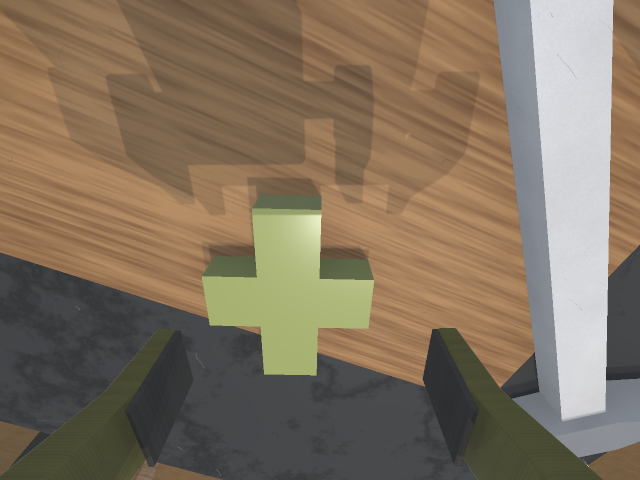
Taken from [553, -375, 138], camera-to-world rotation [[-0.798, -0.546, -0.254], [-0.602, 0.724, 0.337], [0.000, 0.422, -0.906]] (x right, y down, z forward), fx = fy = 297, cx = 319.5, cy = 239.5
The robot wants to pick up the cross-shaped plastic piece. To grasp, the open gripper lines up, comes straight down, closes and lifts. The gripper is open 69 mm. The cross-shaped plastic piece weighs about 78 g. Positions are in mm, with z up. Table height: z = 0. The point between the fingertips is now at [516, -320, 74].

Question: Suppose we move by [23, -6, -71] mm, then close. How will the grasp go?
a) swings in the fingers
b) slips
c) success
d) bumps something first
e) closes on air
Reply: c

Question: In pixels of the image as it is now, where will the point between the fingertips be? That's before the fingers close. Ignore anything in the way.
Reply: [281, 210]

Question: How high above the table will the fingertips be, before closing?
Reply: 4 mm

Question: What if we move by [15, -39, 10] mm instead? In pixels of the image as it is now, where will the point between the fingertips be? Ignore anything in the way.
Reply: [358, 245]

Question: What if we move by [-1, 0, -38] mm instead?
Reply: [313, 283]
